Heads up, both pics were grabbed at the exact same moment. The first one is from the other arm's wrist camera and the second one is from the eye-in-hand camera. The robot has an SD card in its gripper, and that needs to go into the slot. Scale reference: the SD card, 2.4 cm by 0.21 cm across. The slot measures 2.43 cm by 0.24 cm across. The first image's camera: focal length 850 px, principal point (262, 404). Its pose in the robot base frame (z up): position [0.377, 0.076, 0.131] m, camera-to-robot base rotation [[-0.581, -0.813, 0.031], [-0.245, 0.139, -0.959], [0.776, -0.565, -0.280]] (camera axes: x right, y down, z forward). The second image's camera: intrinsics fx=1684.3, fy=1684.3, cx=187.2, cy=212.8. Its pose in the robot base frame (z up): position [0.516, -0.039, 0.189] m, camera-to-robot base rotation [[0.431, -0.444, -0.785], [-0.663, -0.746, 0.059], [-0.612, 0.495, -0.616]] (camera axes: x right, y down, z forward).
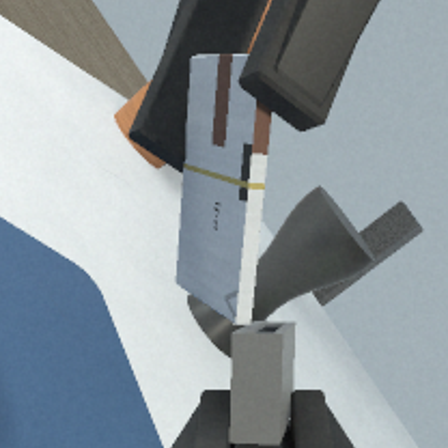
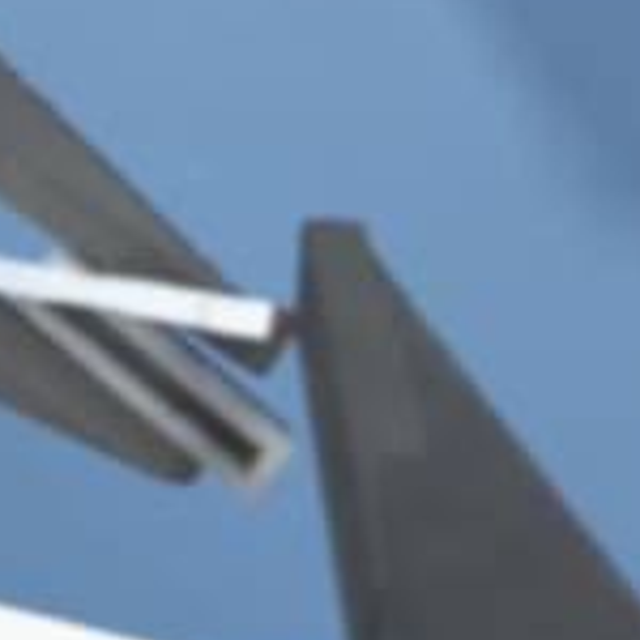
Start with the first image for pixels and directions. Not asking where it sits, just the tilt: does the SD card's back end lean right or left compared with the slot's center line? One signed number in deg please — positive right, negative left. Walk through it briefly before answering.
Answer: Leading end at (210, 303)
30 mm back along its center line: (229, 72)
If it were straight, that would be at (214, 76)
The difference has a component of 16.1 px right
At about 7.68 px/mm, that's 16.1 / 7.68 = 2.1 mm
Its back end leans asin(2.1 / 30) = 4° that way, so its leading end points left
Answer: 4
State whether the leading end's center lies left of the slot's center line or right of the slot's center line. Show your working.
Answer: Leading end at (210, 303), slot at (267, 326)
Gap along the axis ≈ 3.0 mm
Pushed straight in, it lands at (209, 325)
Its miss has a component of 57.9 px left
Scale that way ≈ 7.2 px/mm
Offset = 57.9 / 7.2 = 8.0 mm
Answer: left
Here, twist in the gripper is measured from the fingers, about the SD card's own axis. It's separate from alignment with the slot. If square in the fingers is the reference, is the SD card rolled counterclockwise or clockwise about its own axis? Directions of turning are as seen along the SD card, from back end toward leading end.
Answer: clockwise
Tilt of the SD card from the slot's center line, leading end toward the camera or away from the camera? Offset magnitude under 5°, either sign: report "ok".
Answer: away
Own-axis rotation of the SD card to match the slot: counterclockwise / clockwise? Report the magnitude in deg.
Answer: clockwise, 30°
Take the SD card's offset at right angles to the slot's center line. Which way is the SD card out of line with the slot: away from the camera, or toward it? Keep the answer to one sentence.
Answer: It is out of line away from the camera.
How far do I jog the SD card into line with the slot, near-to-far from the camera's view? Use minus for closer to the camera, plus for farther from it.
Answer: -0.8 mm
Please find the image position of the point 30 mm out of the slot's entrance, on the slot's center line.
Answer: (273, 101)
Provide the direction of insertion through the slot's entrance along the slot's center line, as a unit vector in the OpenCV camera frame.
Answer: [-0.03, 0.99, 0.15]
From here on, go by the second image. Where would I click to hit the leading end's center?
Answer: (205, 305)
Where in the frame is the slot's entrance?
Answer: (151, 375)
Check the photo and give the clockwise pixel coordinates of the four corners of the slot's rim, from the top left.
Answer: (57, 278), (264, 451), (246, 471), (40, 299)
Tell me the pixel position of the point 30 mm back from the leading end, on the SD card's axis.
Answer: (112, 294)
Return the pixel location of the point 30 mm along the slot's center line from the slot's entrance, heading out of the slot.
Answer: (125, 397)
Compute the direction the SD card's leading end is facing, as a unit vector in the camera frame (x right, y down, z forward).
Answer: [0.23, 0.08, 0.97]
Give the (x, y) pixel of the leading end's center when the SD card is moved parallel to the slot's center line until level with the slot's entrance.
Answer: (207, 304)
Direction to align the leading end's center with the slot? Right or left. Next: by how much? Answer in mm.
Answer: left, 5.0 mm
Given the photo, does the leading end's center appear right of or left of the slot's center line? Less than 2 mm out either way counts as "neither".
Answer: right
